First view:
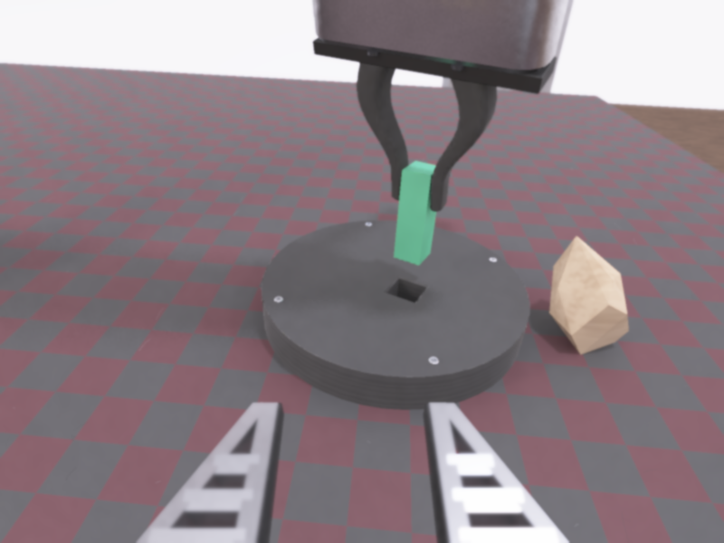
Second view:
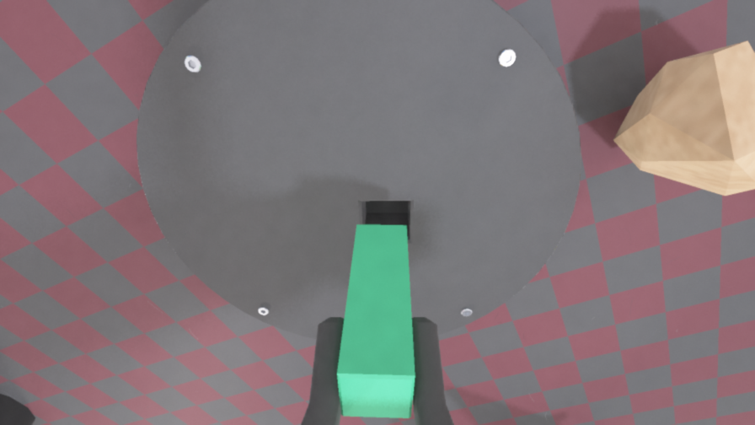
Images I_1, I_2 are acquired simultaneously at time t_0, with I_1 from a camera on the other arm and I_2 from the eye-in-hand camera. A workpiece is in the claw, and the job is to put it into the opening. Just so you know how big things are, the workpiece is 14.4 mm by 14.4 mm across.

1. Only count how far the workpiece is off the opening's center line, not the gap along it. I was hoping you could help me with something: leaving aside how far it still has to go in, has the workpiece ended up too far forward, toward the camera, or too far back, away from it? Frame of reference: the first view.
back

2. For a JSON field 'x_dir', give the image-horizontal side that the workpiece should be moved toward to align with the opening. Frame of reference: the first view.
left
